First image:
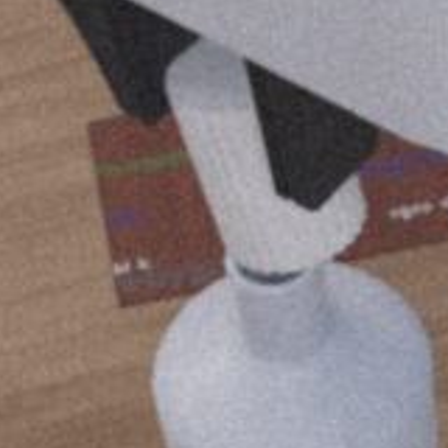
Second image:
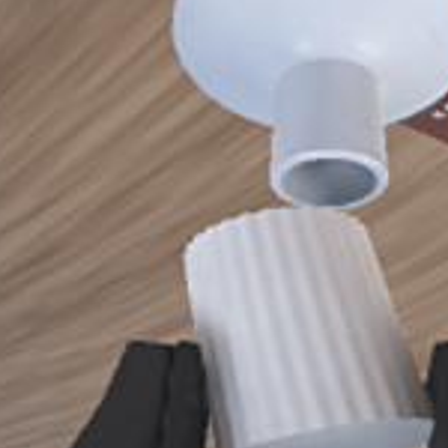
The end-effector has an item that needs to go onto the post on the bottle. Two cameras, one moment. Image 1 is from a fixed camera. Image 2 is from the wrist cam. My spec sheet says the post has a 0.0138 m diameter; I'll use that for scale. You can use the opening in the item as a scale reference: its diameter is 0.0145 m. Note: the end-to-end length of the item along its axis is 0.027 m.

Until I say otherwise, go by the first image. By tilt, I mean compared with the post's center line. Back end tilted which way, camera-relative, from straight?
Away from the camera.
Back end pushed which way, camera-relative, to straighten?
Toward the camera.
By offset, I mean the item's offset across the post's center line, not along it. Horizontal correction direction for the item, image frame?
left
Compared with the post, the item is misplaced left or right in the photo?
Right
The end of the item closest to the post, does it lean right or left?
It leans right.
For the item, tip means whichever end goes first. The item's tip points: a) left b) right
b
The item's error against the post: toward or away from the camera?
Toward
